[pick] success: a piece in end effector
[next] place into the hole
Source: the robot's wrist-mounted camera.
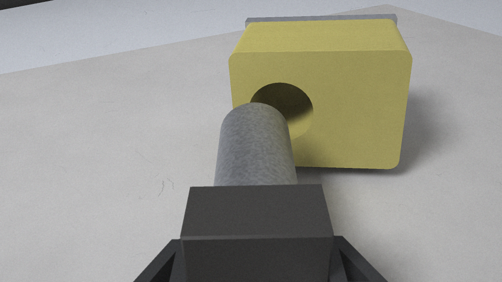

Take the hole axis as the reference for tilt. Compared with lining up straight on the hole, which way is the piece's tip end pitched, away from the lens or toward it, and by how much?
Away from the lens, 3°

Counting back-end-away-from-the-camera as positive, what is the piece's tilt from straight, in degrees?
-3 degrees

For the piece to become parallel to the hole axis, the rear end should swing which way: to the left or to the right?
left

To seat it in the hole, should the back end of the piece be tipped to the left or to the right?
left

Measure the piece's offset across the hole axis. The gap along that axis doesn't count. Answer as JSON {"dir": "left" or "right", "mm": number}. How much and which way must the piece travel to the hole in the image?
{"dir": "right", "mm": 7.3}

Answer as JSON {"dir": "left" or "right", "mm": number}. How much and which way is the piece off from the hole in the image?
{"dir": "left", "mm": 7.3}

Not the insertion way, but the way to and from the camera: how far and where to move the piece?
2.0 mm closer to the camera
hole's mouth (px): [280, 112]
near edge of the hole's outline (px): [288, 83]
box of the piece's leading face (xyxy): [220, 102, 288, 162]
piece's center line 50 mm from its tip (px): [256, 232]
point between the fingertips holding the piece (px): [257, 247]
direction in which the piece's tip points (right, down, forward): [0.00, -0.50, 0.87]
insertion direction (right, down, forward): [0.15, -0.51, 0.85]
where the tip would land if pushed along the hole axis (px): [260, 112]
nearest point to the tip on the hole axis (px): [276, 133]
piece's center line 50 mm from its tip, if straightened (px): [225, 233]
